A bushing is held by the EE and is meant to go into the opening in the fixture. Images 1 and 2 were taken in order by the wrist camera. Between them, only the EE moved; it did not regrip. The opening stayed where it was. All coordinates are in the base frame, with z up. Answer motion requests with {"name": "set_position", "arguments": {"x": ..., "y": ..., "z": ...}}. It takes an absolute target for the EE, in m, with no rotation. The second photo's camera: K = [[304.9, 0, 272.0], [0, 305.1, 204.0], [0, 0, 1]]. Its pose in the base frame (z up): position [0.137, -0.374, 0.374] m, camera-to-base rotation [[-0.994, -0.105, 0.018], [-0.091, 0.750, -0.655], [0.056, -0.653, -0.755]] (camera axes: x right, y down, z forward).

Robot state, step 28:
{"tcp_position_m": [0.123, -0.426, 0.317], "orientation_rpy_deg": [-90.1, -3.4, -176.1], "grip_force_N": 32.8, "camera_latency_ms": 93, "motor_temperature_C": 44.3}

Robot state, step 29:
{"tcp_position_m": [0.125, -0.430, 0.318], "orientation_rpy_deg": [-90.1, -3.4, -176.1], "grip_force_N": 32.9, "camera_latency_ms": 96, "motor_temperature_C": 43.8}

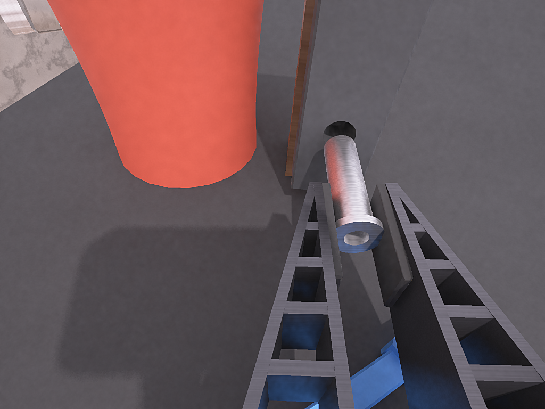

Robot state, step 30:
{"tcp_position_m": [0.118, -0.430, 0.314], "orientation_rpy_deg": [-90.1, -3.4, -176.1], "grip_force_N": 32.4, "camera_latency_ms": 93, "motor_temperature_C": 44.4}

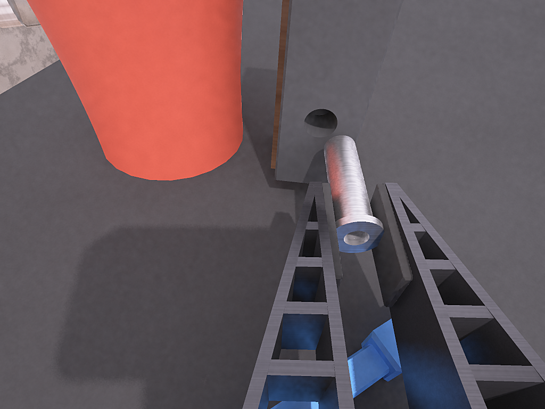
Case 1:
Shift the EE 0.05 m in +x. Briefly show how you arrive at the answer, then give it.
Now at [0.118, -0.430, 0.314]
Move by [0.050, 0.000, 0.000]
x: 0.118 + 0.050 = 0.168
y: -0.430 + 0.000 = -0.430
z: 0.314 + 0.000 = 0.314
Answer: {"name": "set_position", "arguments": {"x": 0.168, "y": -0.430, "z": 0.314}}
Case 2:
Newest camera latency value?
93 ms
